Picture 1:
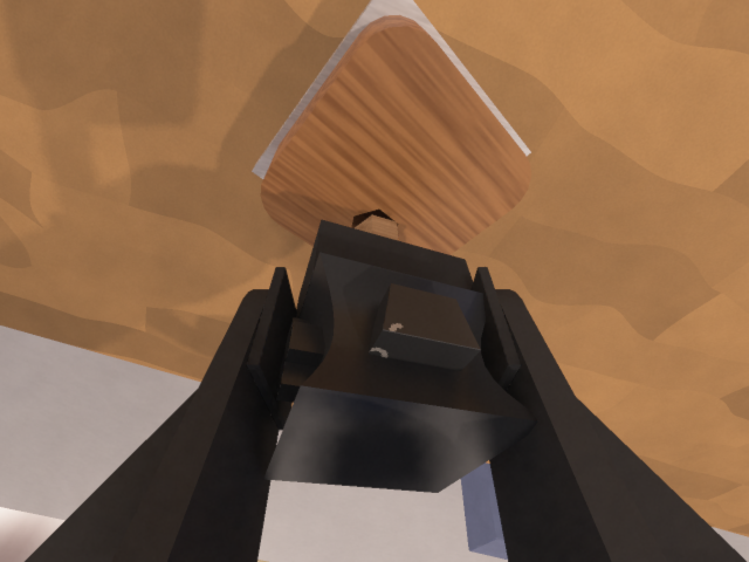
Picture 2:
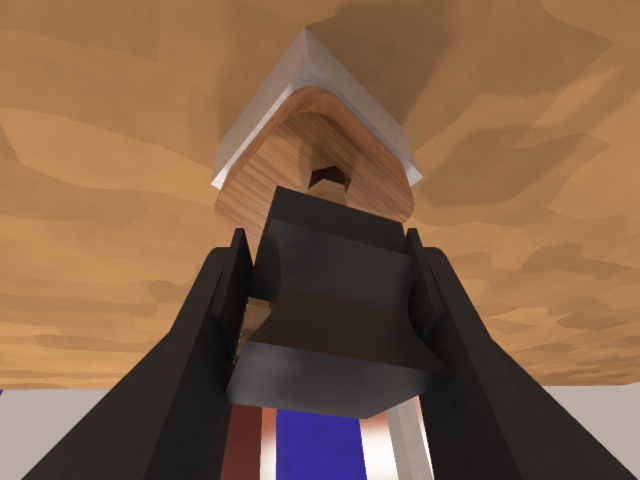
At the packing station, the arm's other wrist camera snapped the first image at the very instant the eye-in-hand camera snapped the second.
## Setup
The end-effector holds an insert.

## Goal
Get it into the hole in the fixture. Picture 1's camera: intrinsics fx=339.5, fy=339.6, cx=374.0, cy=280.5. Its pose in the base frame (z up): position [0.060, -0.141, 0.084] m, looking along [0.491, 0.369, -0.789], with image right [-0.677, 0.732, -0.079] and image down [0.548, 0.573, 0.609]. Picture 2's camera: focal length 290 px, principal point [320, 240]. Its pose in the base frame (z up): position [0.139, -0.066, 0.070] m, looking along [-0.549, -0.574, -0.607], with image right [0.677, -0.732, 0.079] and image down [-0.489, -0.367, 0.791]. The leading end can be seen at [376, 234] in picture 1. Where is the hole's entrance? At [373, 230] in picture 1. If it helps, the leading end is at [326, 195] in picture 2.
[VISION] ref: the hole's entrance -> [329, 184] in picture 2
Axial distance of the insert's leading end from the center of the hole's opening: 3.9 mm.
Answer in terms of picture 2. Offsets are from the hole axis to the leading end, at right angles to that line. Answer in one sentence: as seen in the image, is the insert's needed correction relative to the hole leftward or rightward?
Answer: Its needed correction is rightward.
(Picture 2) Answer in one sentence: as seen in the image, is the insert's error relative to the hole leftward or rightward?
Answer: Its error is leftward.
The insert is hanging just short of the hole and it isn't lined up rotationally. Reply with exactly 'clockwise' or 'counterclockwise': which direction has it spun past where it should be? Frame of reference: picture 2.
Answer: counterclockwise
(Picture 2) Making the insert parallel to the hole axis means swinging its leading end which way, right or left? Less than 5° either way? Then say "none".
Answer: none
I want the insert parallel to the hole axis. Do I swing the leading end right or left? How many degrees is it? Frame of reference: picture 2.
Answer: 0°
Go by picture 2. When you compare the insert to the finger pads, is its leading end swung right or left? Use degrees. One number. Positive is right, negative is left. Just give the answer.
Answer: +2
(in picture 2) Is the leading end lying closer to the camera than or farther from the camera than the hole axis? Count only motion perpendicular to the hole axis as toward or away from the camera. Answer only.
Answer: farther
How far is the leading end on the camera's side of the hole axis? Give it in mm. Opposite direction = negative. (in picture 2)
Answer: -1.4
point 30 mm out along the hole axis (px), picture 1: [377, 311]
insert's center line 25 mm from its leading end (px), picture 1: [380, 303]
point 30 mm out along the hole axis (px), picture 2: [328, 258]
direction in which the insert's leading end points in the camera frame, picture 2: [0.03, -0.73, 0.68]
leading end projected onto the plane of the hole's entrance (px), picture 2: [327, 188]
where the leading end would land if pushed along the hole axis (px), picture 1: [375, 226]
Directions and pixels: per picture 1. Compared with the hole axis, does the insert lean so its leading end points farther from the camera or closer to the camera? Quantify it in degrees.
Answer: 0°
